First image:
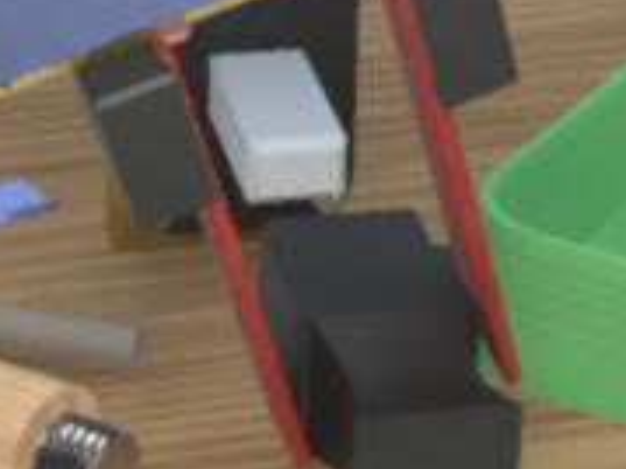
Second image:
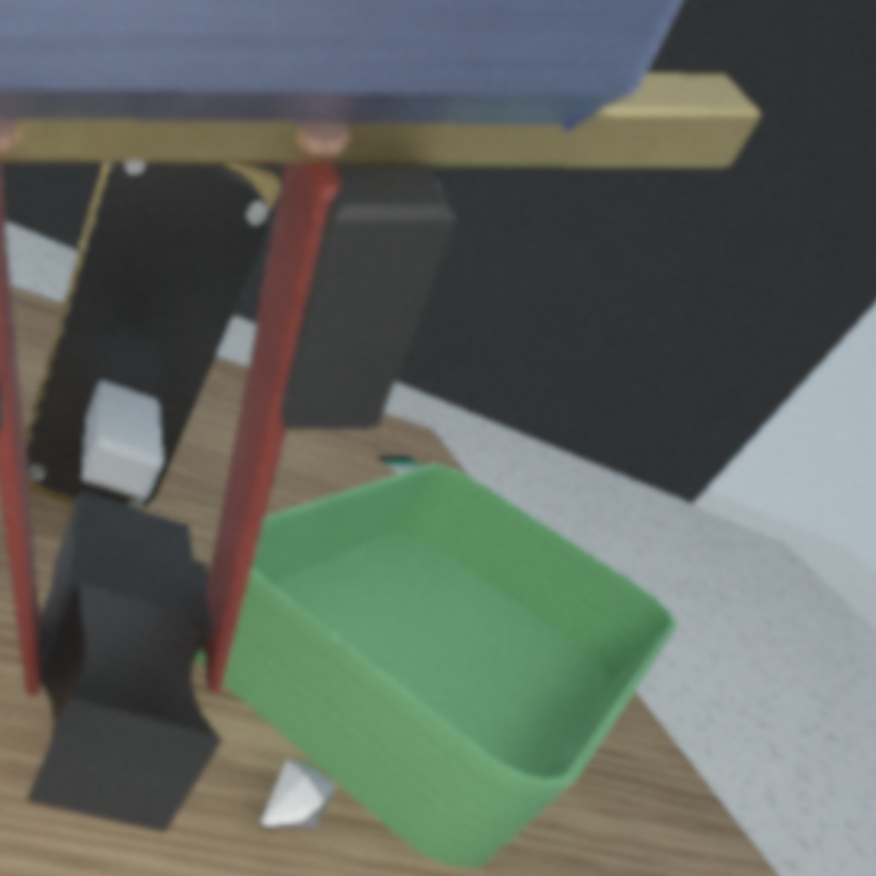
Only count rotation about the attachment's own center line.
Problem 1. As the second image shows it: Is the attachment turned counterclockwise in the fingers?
no
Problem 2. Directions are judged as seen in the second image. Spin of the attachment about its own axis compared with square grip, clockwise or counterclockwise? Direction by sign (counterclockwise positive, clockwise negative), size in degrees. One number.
-19
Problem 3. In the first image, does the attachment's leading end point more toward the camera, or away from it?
away
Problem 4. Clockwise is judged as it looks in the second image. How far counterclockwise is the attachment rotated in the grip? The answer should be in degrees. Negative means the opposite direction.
-19
